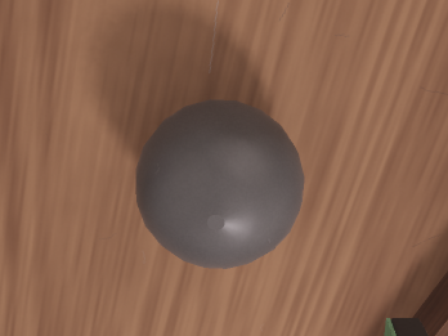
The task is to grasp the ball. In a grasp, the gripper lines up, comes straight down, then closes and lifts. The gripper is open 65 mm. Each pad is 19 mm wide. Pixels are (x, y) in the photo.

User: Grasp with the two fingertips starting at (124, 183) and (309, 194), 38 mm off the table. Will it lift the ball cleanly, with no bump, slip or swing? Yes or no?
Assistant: Yes
